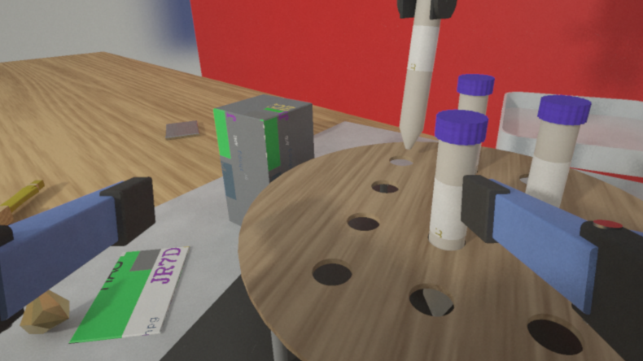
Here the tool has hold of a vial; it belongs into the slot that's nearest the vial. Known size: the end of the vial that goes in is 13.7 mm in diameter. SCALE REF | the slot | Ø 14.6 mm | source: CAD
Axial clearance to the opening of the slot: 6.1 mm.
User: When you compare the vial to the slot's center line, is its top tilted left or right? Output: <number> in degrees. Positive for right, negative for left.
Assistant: +4
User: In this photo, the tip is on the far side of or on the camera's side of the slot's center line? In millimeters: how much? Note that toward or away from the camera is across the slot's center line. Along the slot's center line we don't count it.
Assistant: far side, 4.6 mm
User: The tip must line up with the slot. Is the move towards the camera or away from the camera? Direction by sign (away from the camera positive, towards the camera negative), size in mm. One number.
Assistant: -4.6
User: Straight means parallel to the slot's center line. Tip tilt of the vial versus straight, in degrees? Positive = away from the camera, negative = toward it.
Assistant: -6°
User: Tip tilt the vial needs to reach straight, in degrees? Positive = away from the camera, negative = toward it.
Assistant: +6°
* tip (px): (408, 148)
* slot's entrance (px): (401, 160)
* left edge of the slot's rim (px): (389, 159)
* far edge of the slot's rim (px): (402, 155)
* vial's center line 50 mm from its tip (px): (421, 62)
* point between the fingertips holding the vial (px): (425, 18)
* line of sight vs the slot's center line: 66°
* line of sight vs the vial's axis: 74°
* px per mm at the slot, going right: 1.7
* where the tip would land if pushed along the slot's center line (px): (407, 157)
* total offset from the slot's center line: 5.7 mm
